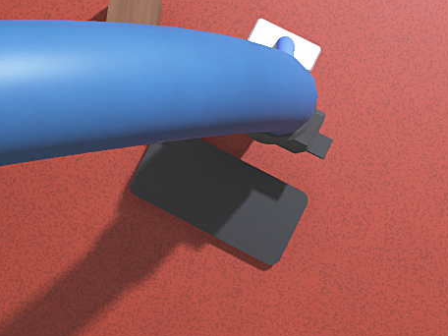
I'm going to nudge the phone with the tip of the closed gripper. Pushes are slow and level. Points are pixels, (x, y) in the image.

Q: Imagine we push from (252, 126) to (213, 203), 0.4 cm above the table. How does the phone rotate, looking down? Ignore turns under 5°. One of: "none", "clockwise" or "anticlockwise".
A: none
